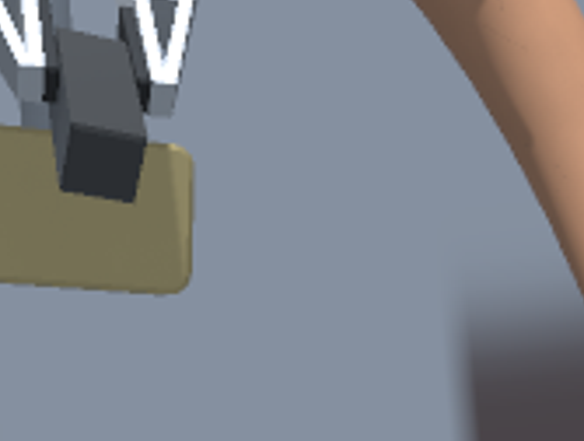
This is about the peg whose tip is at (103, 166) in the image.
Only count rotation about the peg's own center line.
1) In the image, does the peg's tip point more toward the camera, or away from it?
Toward

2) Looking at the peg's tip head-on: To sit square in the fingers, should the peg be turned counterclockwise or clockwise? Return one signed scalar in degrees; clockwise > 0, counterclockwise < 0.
-5

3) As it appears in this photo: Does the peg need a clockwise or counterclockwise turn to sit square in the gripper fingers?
Counterclockwise
